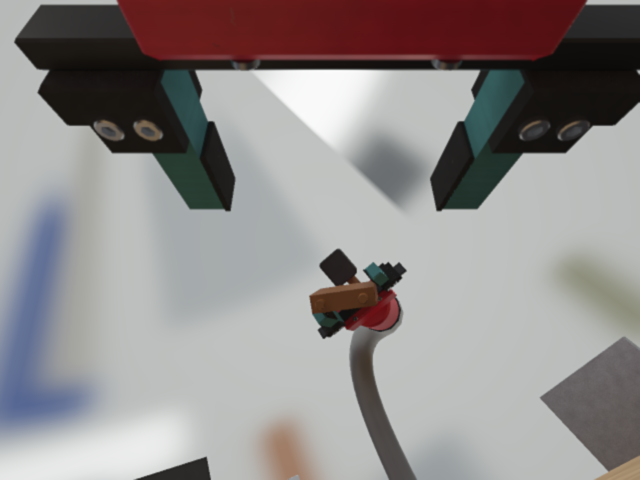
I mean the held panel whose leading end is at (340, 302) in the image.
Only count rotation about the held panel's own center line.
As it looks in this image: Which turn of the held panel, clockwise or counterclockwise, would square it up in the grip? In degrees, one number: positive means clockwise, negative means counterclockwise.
-31
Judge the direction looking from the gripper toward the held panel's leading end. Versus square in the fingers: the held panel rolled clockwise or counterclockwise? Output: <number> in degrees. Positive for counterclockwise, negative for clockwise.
31
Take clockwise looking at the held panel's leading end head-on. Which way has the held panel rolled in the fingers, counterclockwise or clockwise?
Clockwise
